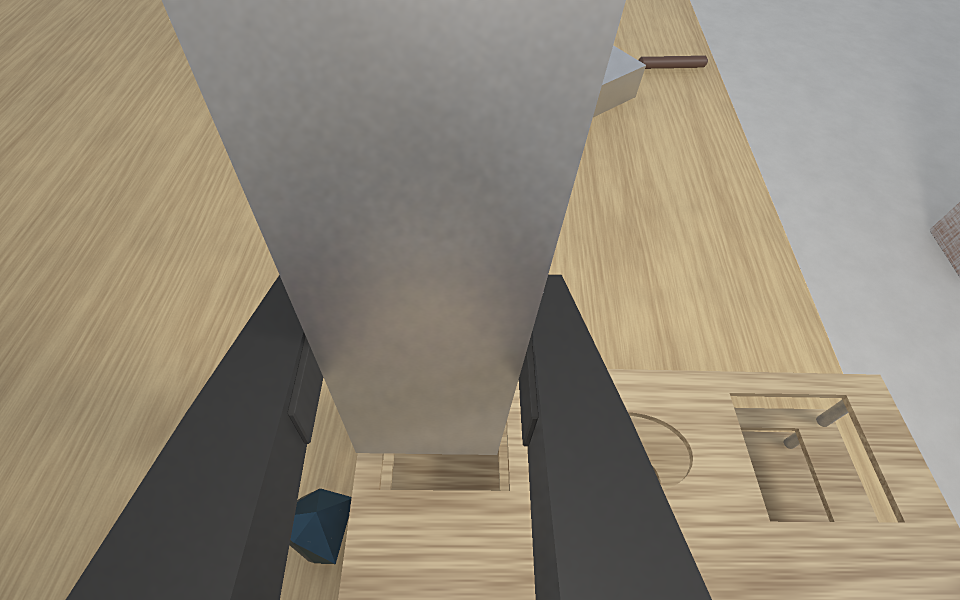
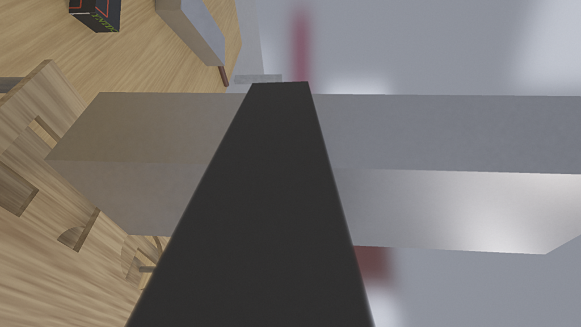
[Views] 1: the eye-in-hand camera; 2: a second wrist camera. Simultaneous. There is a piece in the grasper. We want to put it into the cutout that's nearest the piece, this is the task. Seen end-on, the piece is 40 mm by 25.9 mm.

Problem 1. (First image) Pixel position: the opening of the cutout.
(446, 448)
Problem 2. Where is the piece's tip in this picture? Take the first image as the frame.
(429, 411)
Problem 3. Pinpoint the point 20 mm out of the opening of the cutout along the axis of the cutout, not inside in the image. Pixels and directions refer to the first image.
(446, 424)
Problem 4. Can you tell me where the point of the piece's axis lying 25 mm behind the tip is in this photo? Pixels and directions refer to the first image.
(427, 375)
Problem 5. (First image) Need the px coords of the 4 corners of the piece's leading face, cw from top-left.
(369, 373), (492, 376), (494, 453), (359, 451)
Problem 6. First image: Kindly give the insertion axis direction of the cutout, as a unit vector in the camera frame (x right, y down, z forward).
[-0.06, 0.59, 0.81]
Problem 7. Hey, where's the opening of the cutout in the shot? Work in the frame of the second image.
(59, 189)
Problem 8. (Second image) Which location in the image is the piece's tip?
(112, 169)
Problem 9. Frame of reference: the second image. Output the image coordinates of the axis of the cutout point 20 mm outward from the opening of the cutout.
(118, 189)
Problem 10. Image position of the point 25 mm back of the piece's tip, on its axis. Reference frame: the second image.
(189, 171)
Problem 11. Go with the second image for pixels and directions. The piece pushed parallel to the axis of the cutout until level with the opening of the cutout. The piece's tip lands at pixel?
(56, 169)
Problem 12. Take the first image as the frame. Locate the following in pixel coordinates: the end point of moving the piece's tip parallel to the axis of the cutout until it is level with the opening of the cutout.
(430, 435)
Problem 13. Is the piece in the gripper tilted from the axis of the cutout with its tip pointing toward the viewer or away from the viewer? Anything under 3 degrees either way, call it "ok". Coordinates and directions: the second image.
ok
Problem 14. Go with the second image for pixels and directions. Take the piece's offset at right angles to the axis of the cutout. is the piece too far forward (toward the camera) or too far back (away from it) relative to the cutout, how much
too far forward, 1.7 mm
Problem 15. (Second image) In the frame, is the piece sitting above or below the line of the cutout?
Above
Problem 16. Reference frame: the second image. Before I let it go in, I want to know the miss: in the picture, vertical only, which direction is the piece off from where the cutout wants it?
Up
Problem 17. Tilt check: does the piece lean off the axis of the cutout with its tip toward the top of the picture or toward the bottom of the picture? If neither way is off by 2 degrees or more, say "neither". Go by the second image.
neither
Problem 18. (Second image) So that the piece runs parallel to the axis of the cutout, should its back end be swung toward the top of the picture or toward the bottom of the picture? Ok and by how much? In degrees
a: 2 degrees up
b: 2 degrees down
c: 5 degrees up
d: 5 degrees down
a
